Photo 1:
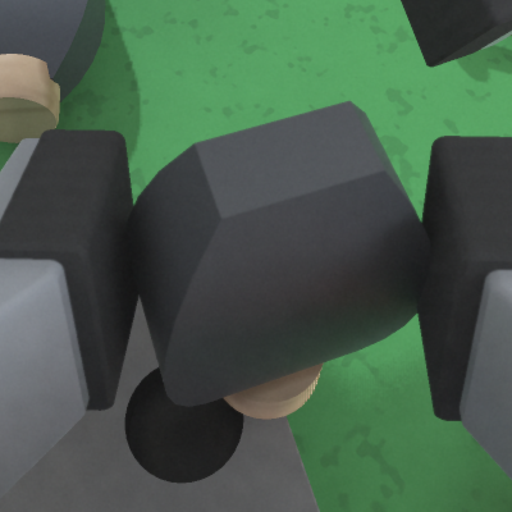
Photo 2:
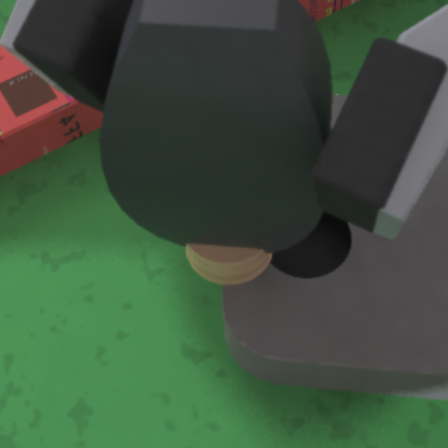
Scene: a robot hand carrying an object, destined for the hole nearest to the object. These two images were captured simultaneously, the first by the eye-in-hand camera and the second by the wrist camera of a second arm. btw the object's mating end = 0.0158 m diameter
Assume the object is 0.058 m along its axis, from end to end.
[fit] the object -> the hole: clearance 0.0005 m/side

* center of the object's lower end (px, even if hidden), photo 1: (265, 364)
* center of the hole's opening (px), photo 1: (184, 418)
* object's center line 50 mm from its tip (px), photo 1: (284, 201)
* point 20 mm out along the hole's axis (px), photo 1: (176, 379)
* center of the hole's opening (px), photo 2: (305, 236)
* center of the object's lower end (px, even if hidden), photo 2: (229, 246)
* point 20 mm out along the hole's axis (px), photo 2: (312, 174)
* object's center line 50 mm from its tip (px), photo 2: (214, 52)
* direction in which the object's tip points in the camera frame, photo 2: [0.03, 0.52, 0.85]
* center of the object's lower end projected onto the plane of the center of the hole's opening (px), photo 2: (229, 247)
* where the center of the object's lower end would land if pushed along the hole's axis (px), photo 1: (265, 365)
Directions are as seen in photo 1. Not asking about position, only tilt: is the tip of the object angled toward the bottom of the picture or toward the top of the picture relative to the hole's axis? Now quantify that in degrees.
down, 1 deg
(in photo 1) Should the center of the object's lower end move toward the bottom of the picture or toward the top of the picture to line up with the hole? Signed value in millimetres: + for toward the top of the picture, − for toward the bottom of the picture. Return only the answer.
-8
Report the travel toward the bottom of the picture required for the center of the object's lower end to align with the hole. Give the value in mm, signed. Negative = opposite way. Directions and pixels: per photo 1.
+8
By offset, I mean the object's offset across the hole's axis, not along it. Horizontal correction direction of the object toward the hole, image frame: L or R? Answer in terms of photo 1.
L
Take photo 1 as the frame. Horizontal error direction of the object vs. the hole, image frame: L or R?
R
